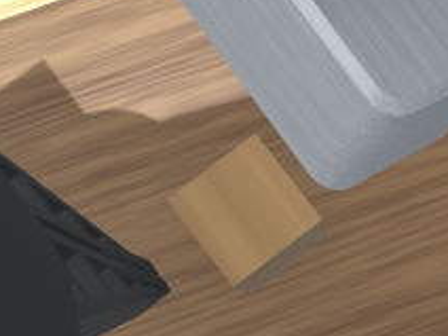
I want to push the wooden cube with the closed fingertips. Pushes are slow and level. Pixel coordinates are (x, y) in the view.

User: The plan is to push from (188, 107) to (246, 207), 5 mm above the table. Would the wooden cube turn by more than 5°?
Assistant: No.
